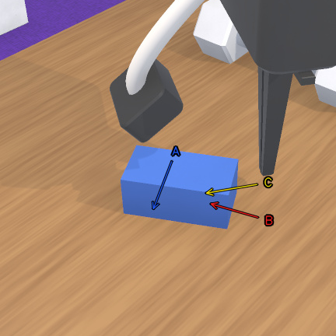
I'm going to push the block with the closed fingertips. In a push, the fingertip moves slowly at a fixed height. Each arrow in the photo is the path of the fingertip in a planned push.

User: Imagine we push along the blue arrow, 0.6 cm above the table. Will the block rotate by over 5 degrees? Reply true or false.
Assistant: true

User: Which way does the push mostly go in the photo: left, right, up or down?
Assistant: down

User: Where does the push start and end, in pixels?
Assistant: From (171, 161) to (153, 208)
